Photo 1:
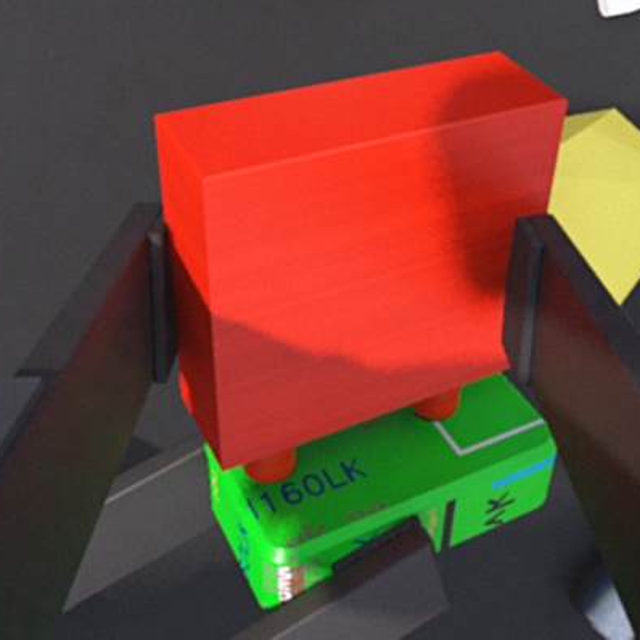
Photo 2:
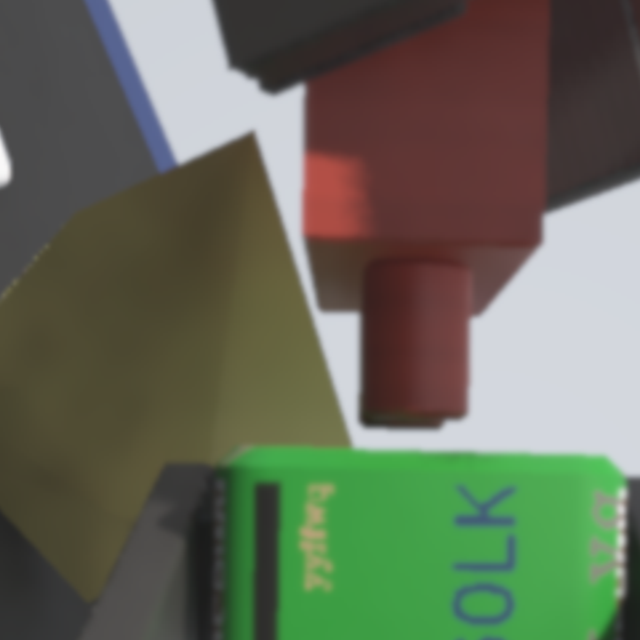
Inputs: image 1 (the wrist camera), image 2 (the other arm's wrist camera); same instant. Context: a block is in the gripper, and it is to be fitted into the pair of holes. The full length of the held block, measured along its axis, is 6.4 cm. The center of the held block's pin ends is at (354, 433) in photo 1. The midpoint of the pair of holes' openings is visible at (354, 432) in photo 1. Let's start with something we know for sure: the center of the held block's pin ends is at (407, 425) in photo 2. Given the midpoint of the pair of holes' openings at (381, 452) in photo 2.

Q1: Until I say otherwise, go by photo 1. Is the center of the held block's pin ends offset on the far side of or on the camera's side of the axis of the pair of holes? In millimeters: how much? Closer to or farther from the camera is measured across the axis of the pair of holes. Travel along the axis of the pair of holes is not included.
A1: Camera's side, 2.6 mm

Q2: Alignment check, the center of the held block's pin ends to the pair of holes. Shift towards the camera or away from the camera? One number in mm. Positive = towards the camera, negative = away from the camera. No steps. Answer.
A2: -2.6

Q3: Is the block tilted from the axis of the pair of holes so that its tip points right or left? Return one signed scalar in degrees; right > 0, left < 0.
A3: 0

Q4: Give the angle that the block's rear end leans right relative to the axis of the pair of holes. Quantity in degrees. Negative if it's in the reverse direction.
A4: 0

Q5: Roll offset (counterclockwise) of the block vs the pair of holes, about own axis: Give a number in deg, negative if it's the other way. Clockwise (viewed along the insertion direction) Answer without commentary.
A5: 0

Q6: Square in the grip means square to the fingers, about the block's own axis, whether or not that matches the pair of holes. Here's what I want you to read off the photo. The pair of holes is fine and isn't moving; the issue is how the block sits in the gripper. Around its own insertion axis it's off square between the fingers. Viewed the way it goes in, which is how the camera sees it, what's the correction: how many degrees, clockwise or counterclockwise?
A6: 27 degrees clockwise
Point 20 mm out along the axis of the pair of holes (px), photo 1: (359, 348)
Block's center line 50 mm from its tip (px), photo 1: (366, 192)
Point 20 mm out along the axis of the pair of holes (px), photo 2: (385, 231)
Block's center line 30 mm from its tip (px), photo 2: (413, 88)
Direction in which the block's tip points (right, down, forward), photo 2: [-0.02, 1.00, 0.06]
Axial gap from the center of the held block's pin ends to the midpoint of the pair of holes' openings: 2.5 mm
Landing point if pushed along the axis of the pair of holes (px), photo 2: (406, 452)
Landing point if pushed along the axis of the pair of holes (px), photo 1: (354, 443)
